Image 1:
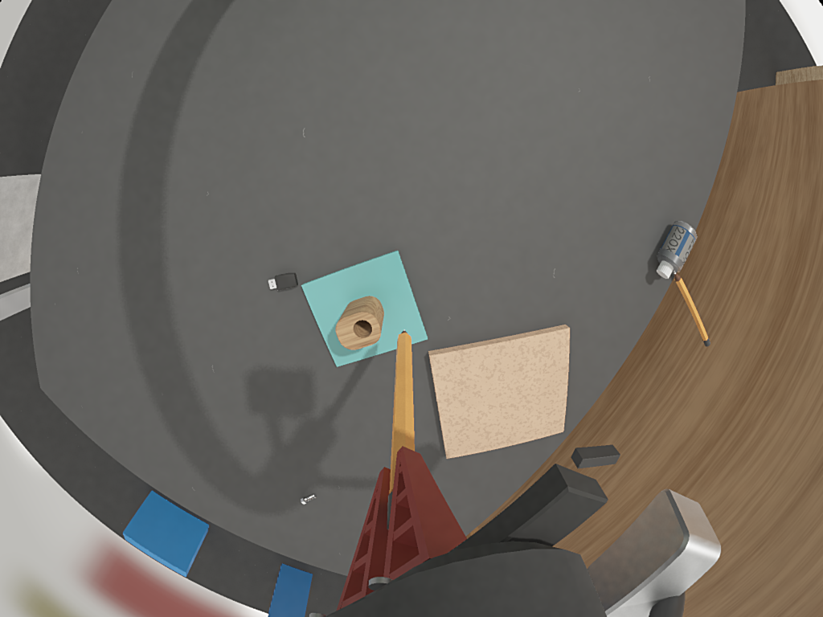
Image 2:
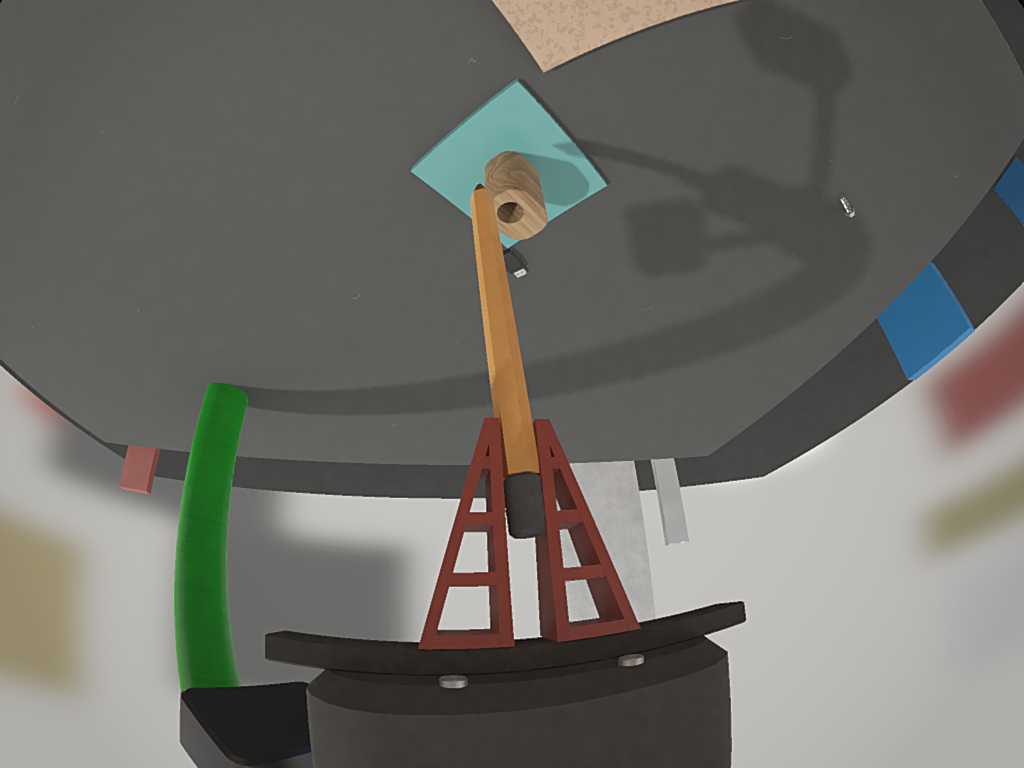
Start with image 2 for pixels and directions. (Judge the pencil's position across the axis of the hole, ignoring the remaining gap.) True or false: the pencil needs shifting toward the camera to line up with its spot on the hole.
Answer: False
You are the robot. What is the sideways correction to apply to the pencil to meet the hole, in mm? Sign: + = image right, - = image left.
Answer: +13.6 mm
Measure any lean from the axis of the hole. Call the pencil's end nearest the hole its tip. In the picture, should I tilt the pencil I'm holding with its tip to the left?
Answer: No
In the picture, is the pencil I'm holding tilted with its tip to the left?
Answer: Yes
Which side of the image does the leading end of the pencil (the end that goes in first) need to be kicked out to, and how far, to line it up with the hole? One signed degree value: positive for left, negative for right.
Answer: -4.1°
